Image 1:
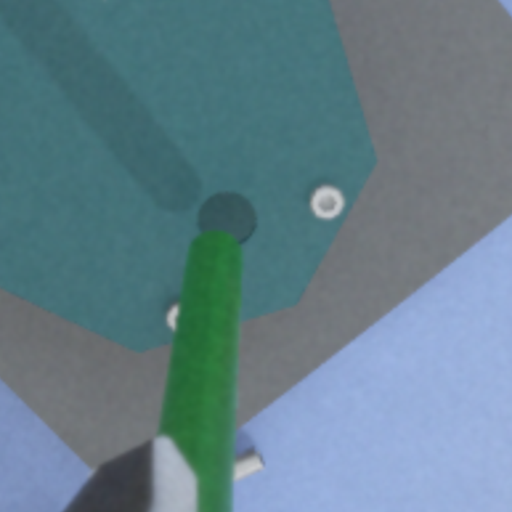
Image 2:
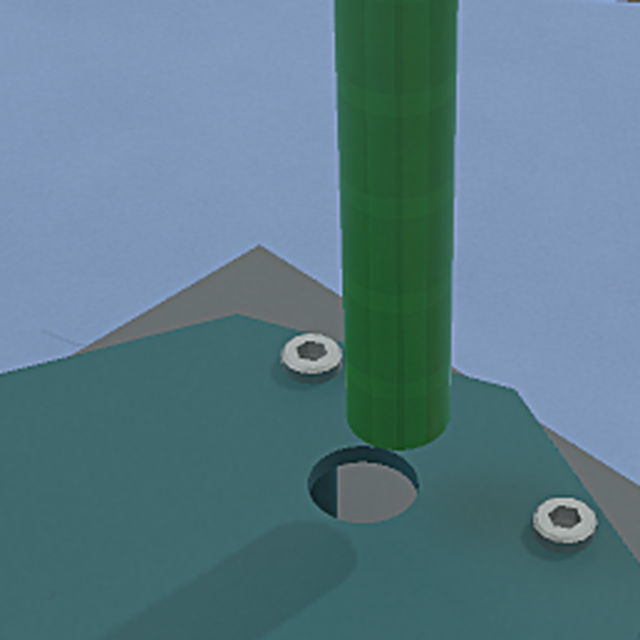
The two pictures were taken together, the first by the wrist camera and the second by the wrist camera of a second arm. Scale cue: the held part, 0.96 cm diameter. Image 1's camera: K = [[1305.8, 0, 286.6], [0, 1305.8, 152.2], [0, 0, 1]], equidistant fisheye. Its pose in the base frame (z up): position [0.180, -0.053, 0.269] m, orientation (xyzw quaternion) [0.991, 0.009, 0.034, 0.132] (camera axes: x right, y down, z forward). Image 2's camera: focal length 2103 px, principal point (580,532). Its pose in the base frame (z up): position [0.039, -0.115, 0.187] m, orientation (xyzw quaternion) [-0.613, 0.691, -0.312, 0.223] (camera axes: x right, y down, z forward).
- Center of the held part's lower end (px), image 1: (214,256)
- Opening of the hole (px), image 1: (226,220)
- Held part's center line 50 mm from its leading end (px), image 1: (203,372)
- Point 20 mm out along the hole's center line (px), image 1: (229,257)
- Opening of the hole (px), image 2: (363,483)
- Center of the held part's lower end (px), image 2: (398,413)
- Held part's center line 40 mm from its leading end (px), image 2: (396,50)
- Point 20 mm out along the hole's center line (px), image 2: (363,323)
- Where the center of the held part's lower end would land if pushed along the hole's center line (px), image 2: (396,498)
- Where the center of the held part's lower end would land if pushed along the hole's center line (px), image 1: (214,235)
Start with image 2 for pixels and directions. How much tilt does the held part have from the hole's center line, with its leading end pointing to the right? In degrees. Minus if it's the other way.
1
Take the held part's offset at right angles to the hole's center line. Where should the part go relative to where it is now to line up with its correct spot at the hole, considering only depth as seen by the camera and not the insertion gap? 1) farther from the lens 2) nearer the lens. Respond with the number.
1
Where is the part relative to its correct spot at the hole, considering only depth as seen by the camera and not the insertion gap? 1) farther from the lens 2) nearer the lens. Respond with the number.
2
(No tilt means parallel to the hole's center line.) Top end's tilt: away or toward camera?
toward
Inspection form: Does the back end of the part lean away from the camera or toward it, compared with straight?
The back end leans 3° toward the camera.
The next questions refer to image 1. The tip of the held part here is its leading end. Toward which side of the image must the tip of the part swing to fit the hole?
Left
